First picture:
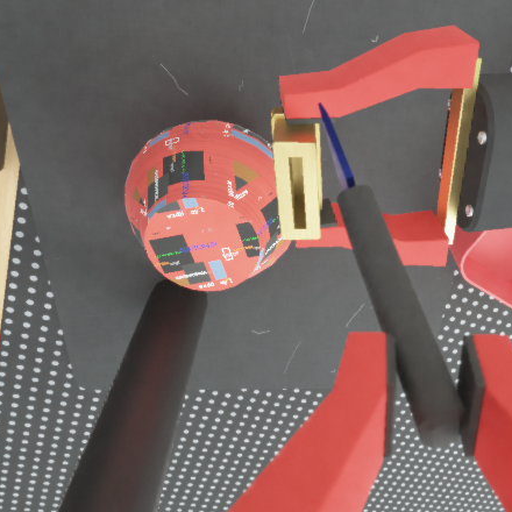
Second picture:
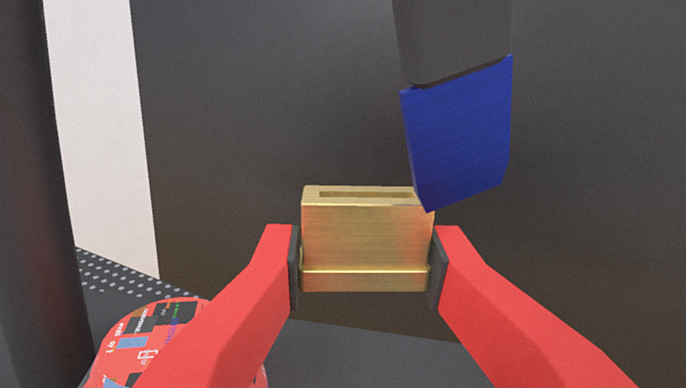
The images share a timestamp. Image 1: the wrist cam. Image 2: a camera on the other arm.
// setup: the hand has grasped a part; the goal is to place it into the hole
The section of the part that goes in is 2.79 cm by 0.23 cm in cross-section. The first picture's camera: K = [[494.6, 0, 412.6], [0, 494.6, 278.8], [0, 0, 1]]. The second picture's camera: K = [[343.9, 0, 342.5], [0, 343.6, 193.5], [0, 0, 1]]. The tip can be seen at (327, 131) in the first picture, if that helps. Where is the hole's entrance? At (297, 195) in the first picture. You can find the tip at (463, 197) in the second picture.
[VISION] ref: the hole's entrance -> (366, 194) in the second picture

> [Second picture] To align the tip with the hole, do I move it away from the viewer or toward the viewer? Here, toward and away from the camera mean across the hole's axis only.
Away
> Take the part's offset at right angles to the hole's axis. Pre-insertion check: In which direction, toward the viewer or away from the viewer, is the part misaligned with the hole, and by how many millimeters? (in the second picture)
Toward the viewer, 3.9 mm
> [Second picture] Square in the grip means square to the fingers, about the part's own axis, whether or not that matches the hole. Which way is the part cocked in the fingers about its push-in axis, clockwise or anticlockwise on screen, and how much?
anticlockwise, 8°
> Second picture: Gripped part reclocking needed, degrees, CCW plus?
-8°
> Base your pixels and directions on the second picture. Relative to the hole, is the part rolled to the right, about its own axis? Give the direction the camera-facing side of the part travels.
Yes
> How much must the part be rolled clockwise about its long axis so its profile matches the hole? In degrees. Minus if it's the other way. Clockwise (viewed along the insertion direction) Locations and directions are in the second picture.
13
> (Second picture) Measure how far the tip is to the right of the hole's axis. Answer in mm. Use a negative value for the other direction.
28.5
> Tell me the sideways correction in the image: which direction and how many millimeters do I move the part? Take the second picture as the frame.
Left, 28.5 mm
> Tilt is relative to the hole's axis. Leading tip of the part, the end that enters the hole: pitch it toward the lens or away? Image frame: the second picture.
Toward the lens
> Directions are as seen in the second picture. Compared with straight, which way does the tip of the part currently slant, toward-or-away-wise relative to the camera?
Away from the camera
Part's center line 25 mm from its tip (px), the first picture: (347, 182)
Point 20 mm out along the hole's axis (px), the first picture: (297, 223)
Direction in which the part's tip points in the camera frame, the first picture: [-0.34, -0.79, 0.50]
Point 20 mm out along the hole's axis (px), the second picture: (370, 132)
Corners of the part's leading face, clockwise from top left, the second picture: (424, 211), (498, 182), (501, 184), (426, 213)
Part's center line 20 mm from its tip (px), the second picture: (459, 136)
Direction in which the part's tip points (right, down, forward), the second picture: [0.24, 0.79, 0.56]
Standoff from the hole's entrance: 4.0 mm
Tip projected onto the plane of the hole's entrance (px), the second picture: (460, 210)
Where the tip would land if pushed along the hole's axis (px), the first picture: (326, 127)
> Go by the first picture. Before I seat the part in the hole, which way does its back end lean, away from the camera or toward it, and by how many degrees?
Away from the camera, by 16 degrees.
